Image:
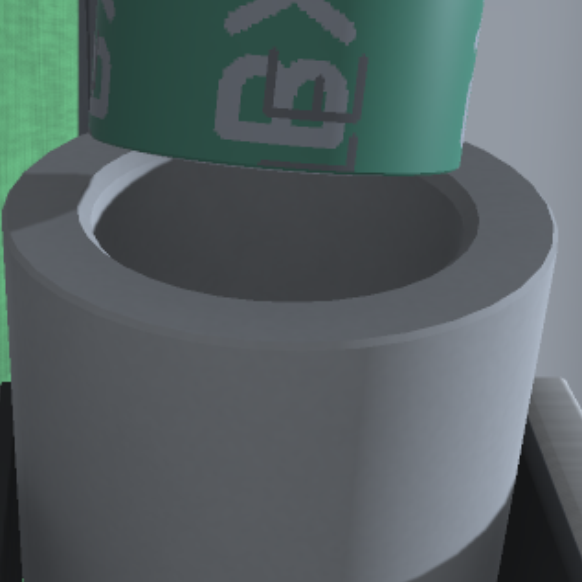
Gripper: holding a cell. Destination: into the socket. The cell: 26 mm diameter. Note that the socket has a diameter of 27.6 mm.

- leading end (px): [271, 152]
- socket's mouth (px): [276, 205]
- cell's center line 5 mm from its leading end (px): [279, 79]
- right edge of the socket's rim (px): [464, 213]
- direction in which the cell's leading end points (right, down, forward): [-0.08, 0.94, 0.32]
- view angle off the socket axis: 65°
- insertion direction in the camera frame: [0.01, 0.81, 0.59]
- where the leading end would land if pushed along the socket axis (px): [267, 223]
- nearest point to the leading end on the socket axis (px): [280, 135]

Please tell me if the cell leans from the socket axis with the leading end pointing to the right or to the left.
left

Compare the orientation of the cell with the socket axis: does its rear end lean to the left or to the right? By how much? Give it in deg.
right, 3°

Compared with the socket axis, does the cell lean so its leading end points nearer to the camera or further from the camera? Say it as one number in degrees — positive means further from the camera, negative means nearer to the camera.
-18

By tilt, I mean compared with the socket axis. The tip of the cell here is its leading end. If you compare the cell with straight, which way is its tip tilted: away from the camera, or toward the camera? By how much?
Toward the camera, 18 degrees

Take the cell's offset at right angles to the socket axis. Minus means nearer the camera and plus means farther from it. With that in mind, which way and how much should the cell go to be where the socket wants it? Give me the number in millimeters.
+3.0 mm
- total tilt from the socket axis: 18°
